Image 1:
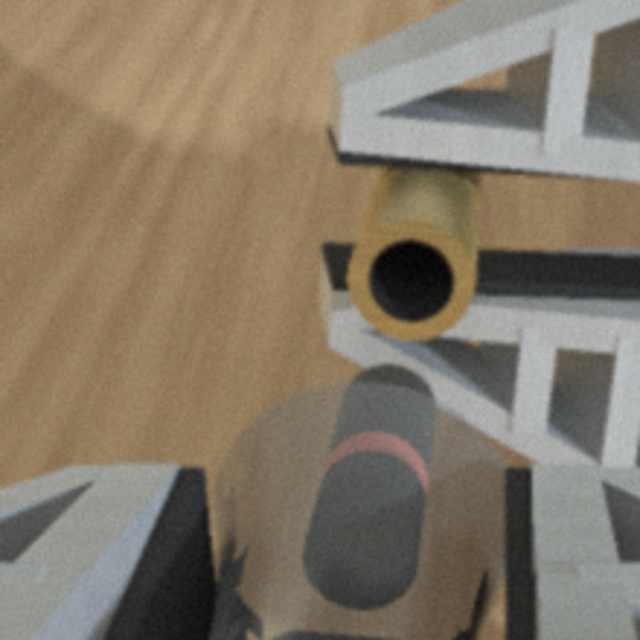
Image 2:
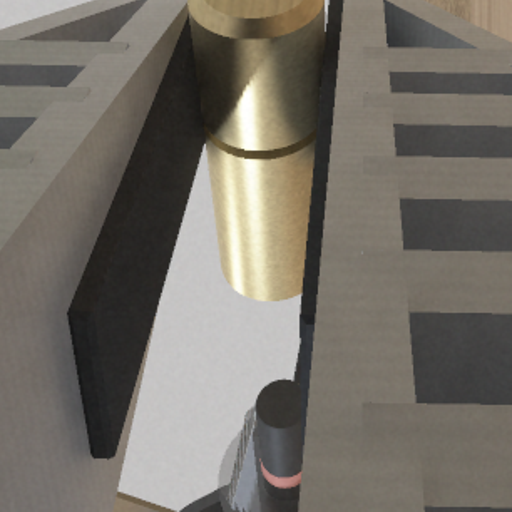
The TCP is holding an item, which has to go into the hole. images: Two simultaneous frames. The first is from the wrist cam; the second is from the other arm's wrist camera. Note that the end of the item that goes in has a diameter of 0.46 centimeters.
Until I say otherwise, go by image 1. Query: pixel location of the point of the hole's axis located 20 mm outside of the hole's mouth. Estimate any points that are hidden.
(387, 409)
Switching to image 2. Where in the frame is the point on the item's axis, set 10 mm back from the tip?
(286, 460)
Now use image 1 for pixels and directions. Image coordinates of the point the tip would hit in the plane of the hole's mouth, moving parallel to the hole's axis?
(412, 279)
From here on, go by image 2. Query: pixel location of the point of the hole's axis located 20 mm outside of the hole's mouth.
(284, 402)
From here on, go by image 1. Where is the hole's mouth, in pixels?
(411, 281)
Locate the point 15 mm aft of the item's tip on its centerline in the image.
(362, 548)
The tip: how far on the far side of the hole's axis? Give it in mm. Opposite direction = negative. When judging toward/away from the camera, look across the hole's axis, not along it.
-0.2
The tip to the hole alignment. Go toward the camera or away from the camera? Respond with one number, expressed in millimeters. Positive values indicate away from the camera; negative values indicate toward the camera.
0.2
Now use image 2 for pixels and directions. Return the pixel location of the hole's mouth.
(274, 255)
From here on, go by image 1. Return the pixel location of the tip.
(389, 406)
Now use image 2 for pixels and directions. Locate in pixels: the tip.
(282, 403)
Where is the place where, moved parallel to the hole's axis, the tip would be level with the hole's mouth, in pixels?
(271, 256)
